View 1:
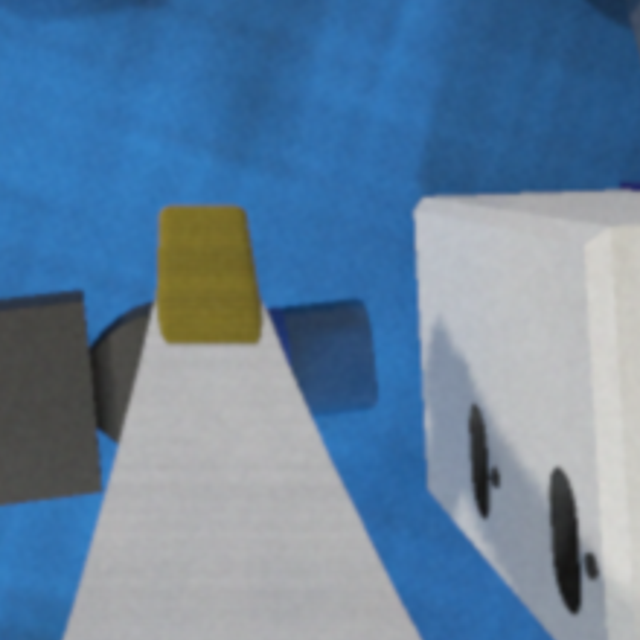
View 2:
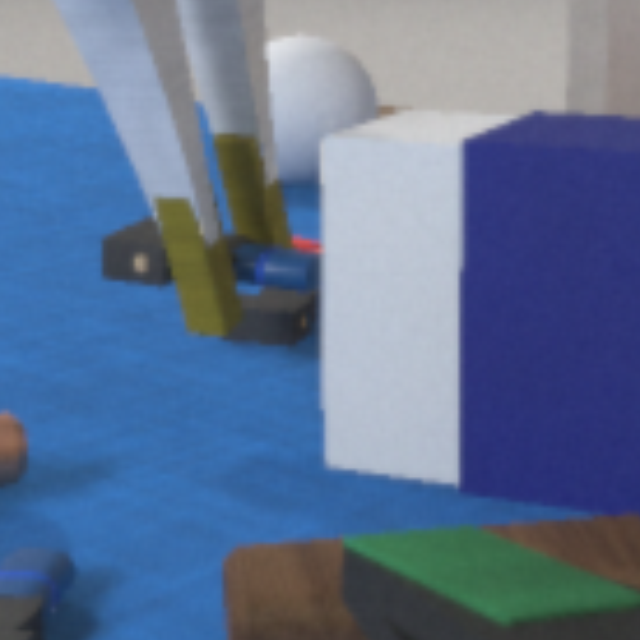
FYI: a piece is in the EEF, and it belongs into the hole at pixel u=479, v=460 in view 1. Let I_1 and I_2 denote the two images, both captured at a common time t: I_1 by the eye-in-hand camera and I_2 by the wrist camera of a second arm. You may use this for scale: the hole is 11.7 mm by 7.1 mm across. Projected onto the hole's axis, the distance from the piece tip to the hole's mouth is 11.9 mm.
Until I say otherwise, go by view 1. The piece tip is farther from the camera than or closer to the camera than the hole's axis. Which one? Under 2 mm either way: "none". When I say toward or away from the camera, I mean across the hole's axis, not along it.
closer

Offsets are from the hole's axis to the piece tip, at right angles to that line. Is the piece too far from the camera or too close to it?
Too close to the camera, by 6.5 mm.

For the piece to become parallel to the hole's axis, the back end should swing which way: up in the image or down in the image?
up

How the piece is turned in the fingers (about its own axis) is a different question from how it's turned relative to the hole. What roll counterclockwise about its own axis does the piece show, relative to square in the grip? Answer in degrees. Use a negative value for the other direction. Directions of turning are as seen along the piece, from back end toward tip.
17

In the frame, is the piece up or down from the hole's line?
It's up from the line in the frame.
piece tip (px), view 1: (367, 352)
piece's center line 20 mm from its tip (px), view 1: (171, 377)
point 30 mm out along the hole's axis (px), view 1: (191, 472)
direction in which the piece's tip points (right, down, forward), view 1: [0.99, -0.10, 0.09]
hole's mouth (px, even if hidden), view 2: (345, 313)
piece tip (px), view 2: (316, 272)
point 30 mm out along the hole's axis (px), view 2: (202, 298)
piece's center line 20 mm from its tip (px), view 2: (221, 259)
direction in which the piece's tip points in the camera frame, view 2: [0.96, 0.11, -0.25]
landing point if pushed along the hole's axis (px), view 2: (372, 278)
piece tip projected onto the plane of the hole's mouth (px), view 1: (484, 348)
